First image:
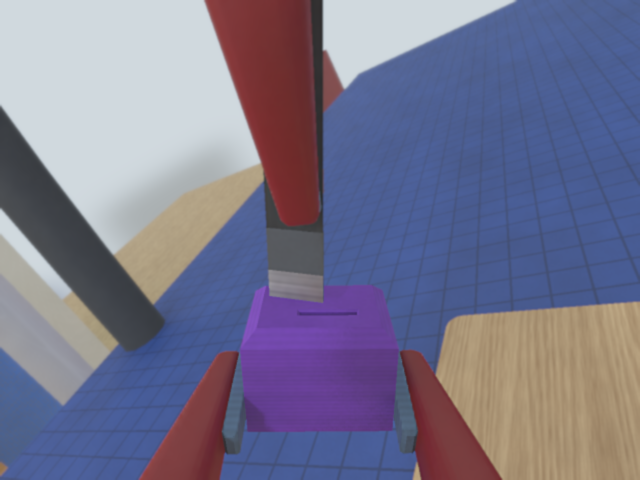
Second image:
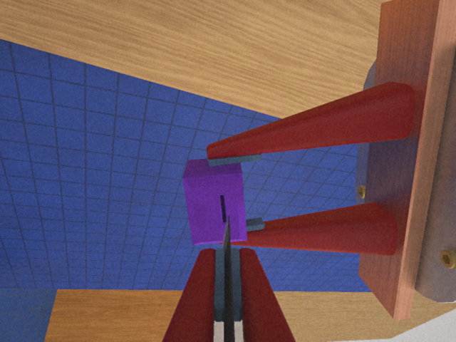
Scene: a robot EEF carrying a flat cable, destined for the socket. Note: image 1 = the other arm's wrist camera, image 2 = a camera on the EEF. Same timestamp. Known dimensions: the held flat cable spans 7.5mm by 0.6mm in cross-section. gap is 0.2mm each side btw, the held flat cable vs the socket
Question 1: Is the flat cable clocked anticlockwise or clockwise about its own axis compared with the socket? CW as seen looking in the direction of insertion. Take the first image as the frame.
clockwise
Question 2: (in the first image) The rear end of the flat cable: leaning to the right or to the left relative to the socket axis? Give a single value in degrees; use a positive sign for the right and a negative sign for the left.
0
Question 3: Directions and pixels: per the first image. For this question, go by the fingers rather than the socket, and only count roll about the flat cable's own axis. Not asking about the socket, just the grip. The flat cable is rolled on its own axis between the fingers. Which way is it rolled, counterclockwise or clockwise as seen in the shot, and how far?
Clockwise, 11°
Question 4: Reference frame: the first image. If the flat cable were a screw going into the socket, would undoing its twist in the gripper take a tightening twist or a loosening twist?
It would take a loosening twist of 11 degrees.
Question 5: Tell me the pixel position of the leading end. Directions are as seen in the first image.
[296, 298]
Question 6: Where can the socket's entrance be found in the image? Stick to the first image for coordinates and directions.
[328, 312]
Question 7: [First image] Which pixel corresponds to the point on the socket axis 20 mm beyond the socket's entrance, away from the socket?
[328, 169]
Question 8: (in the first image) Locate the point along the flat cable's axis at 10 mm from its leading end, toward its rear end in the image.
[294, 229]
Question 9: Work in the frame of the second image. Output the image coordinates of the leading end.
[226, 228]
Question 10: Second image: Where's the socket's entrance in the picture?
[223, 209]
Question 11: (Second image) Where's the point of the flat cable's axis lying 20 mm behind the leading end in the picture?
[227, 283]
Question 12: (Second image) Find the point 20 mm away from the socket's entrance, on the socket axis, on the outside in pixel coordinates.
[223, 257]
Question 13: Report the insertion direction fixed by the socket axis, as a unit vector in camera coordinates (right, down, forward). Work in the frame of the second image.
[-0.02, -0.36, 0.93]
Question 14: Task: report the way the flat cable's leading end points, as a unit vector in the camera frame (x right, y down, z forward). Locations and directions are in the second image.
[-0.02, -0.36, 0.93]
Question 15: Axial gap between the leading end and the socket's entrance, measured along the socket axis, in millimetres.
2.4 mm
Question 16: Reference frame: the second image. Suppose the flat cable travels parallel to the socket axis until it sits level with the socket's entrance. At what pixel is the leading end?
[225, 223]
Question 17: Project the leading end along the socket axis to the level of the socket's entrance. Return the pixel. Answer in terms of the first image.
[296, 313]
